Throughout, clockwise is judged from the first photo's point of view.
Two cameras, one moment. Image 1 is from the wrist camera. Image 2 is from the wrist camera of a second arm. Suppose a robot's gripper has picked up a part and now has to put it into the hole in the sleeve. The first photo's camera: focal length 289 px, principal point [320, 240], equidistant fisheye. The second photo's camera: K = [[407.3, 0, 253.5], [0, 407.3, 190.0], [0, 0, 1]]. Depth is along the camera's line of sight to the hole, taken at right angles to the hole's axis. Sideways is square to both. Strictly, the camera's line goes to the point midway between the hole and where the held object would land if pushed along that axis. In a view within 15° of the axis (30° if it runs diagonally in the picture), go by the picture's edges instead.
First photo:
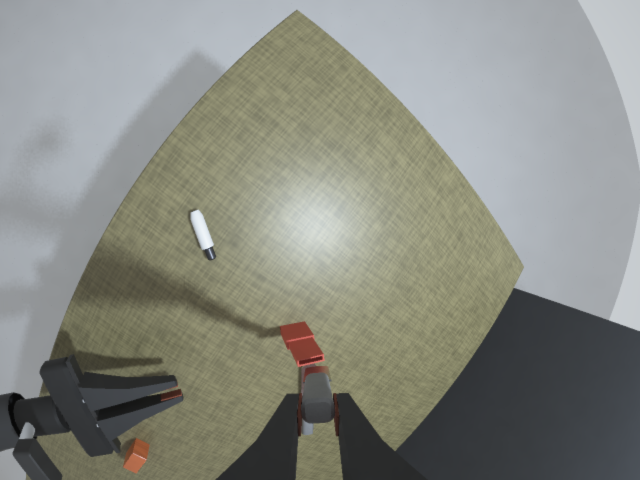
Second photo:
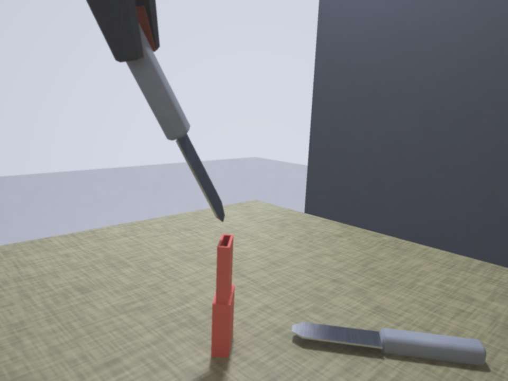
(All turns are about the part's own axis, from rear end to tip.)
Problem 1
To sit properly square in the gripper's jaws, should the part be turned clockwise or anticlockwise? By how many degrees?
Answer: 5° clockwise
